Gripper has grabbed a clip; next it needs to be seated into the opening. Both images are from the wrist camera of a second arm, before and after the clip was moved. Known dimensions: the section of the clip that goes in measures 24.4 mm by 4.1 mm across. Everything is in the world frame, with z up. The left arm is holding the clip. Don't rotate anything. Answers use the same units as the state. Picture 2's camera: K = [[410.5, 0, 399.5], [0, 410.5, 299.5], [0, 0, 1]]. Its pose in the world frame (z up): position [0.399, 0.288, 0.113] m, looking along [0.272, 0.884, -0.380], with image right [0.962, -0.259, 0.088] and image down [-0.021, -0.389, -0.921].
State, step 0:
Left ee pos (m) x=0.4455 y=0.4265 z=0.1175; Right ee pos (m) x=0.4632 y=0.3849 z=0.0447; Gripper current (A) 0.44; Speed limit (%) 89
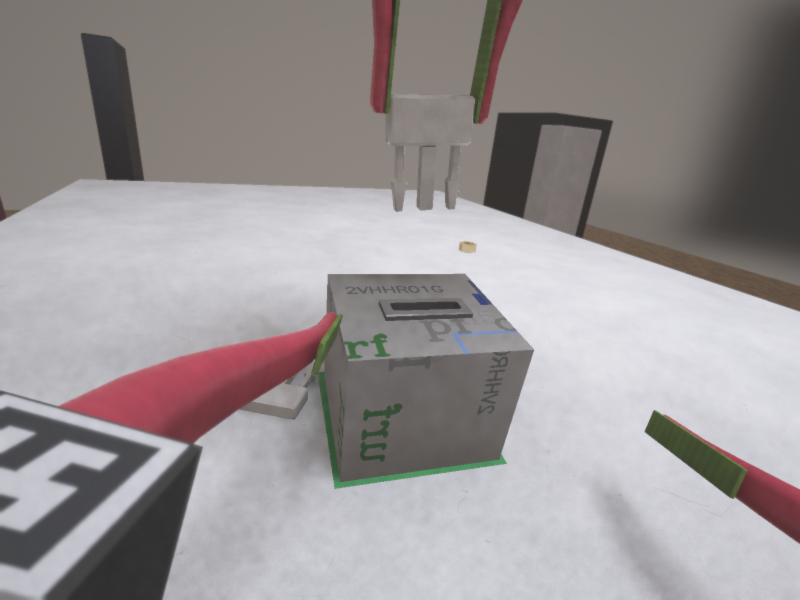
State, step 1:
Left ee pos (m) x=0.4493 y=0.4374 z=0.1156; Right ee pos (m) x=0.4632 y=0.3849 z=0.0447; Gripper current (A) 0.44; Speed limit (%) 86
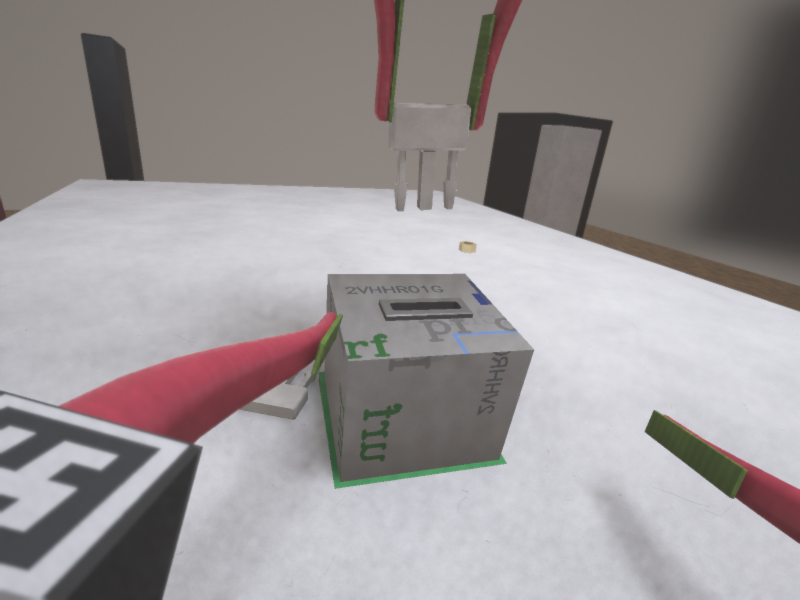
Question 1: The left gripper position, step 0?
x=0.4455 y=0.4265 z=0.1175

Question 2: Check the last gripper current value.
0.44 A

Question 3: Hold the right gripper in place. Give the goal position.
x=0.4632 y=0.3849 z=0.0447
